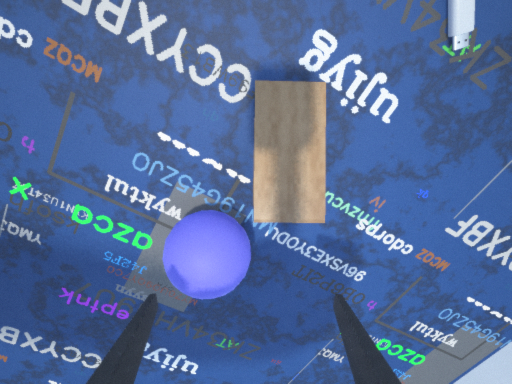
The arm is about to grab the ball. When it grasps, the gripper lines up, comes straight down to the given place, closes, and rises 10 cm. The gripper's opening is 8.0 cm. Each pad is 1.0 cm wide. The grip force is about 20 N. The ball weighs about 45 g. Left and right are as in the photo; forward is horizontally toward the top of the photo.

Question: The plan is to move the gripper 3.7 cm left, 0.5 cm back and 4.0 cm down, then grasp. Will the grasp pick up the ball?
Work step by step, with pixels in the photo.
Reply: Open fingertips: (116, 255) and (252, 256)
Their height above the table: 3.1 cm
Way in: clear.
The fingers overlap it by 2.1 cm from their tips.
Width at the pads: 5.0 cm
Once gripped, the pads press on it about 10° from head-on.
Weight: about 45 g
Center of mass: (208, 253), 0.2 cm horizontally from the middle of where it's gripped
The pads can hold that.
Answer: Yes
